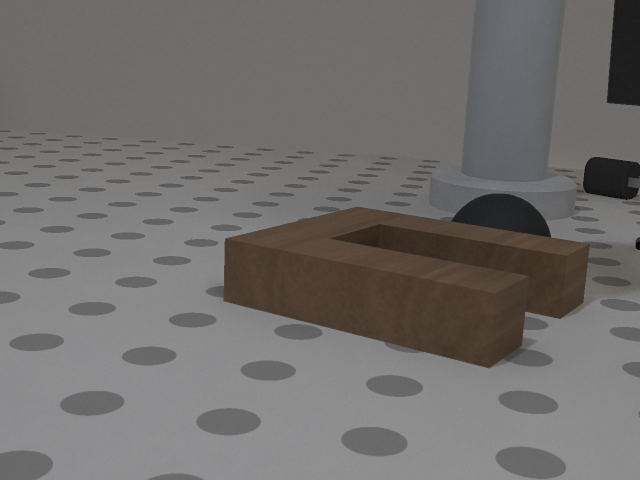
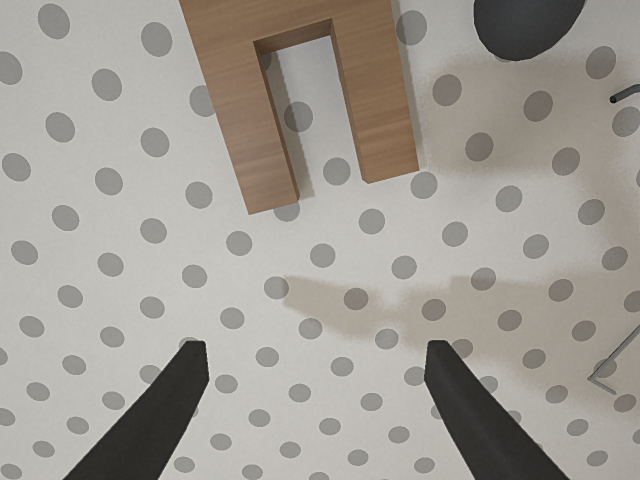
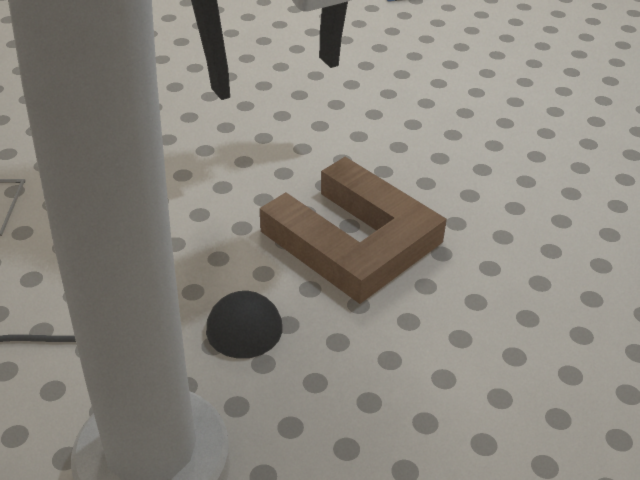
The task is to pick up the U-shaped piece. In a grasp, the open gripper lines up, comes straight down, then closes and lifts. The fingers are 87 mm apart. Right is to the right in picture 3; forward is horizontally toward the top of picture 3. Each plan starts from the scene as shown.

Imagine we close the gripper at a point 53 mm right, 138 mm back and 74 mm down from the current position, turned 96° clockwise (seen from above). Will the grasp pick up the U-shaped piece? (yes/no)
no

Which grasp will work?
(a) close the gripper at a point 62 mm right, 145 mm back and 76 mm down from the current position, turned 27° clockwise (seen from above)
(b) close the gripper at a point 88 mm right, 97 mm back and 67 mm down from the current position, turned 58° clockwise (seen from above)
(b)

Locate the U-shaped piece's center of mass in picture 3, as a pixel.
[357, 229]

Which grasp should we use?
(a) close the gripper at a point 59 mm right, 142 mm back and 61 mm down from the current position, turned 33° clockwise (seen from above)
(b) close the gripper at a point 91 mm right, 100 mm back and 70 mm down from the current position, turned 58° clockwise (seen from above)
(b)

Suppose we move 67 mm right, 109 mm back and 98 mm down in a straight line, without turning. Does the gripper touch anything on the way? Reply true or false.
true

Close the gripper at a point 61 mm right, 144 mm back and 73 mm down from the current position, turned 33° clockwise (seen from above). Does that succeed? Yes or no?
No

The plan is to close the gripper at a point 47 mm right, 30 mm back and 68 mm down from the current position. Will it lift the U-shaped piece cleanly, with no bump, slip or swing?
Yes.

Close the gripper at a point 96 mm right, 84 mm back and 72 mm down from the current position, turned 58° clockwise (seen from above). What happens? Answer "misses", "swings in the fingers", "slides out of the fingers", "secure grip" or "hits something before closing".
hits something before closing
